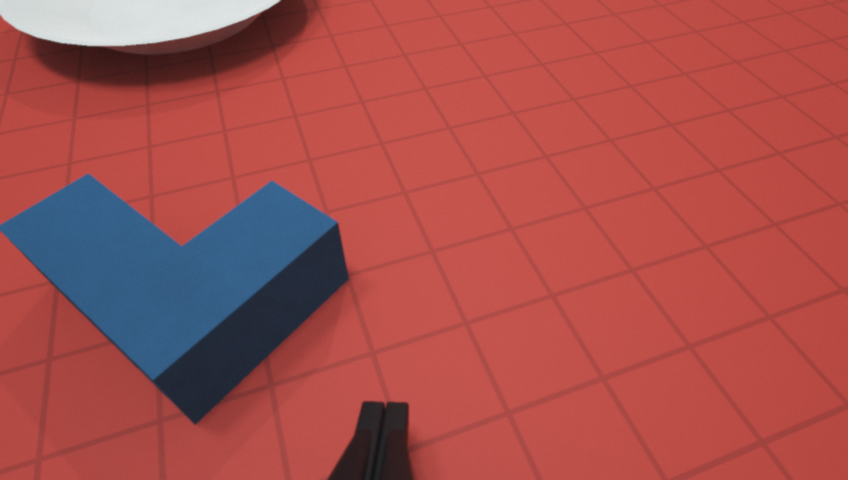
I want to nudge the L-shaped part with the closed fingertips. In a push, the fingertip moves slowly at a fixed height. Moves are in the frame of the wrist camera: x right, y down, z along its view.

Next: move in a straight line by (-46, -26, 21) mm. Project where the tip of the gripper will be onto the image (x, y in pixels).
(224, 299)

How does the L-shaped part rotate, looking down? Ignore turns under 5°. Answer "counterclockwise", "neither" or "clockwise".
neither

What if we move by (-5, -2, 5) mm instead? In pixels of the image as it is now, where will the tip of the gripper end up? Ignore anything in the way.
(368, 401)

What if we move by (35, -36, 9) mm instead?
(525, 262)
